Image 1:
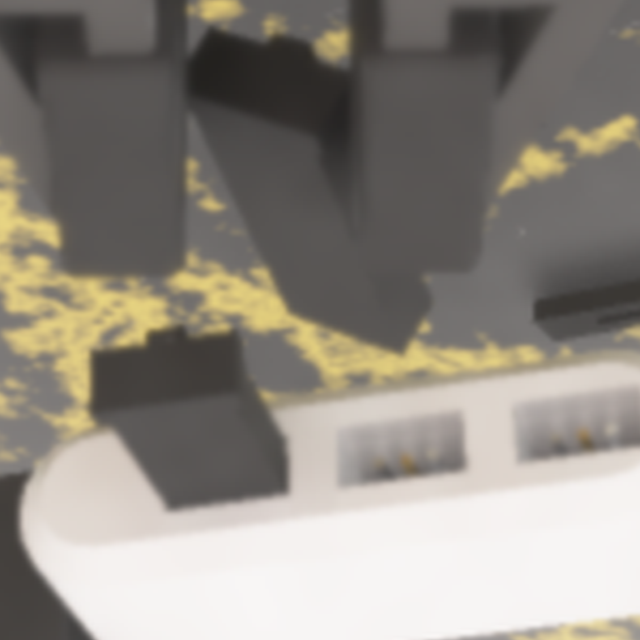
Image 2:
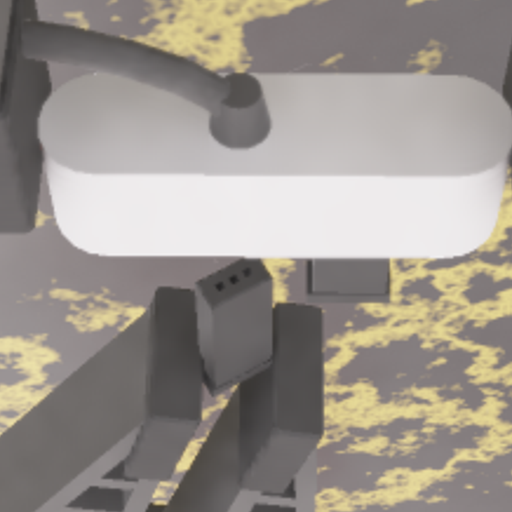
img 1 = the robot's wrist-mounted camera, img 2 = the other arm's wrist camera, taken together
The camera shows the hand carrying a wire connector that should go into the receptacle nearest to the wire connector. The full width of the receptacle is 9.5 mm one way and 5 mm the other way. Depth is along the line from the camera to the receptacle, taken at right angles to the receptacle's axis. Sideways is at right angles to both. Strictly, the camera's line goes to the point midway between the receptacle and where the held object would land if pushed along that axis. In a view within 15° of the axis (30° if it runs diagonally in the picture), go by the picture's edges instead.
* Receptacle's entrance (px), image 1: (400, 449)
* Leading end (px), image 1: (361, 311)
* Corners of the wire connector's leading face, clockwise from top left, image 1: (321, 264), (435, 305), (403, 359), (289, 317)
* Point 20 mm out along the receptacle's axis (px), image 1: (333, 315)
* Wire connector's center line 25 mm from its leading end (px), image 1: (267, 95)
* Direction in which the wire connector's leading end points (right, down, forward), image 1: [0.23, 0.58, 0.78]
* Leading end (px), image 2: (234, 279)
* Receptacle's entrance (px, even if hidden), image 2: (242, 216)
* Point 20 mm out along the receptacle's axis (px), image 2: (244, 300)
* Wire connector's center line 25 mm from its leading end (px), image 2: (236, 361)
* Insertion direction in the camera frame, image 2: [0.01, -0.59, -0.81]
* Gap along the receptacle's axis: 17.4 mm
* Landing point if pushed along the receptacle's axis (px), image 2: (231, 205)
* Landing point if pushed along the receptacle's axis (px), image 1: (418, 427)

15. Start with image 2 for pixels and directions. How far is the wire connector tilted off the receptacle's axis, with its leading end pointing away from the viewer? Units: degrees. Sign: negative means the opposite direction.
-2

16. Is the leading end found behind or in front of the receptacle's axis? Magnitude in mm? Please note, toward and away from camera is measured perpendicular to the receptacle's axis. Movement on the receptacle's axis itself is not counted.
Behind, 1.6 mm

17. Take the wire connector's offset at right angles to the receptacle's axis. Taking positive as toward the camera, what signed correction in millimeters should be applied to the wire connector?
+1.6 mm

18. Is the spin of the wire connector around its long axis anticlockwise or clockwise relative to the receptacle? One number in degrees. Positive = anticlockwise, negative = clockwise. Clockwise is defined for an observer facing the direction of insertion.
-31

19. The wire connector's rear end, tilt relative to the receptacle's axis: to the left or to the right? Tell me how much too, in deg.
0 deg

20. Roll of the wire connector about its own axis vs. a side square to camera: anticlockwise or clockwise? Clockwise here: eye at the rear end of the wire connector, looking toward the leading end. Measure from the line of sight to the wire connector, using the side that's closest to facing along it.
Clockwise

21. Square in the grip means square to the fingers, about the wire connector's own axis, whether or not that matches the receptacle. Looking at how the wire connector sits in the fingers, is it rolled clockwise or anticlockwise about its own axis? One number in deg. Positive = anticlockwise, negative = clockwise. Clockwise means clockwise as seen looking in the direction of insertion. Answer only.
-31
